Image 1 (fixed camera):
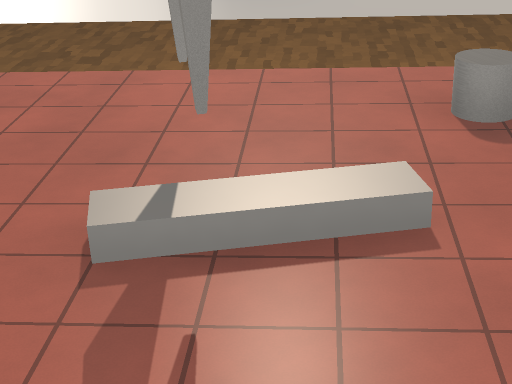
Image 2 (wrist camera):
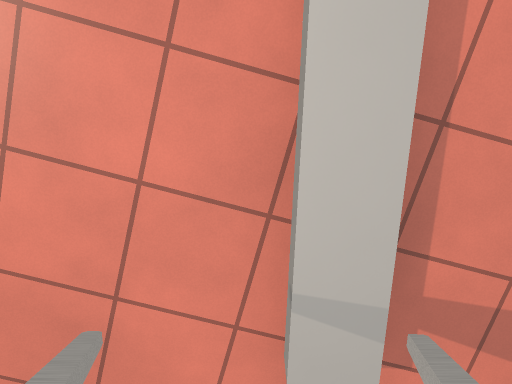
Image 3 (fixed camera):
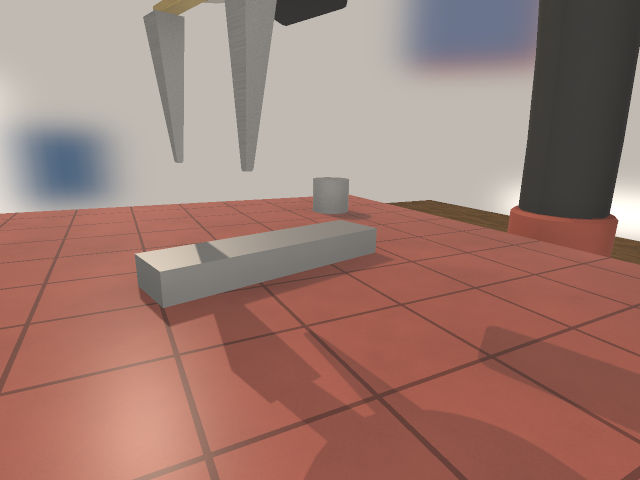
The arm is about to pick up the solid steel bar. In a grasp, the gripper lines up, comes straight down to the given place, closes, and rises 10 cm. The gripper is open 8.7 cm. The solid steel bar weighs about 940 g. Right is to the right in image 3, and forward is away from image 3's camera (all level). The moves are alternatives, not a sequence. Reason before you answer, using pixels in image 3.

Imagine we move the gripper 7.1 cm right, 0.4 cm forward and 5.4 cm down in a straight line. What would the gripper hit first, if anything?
Path of the gripper's tip: [208, 166] to [316, 247]
Height above the table: 6.5 cm to 1.0 cm
Nothing is in the way.
Answer: Nothing

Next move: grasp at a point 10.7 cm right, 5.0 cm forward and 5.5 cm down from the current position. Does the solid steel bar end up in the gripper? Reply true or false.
Open fingertips: [325, 225] and [407, 245]
Their height above the table: 0.9 cm
Way in: clear.
Between the pads: nothing. They close 0.4 cm to the side of it.
Answer: false
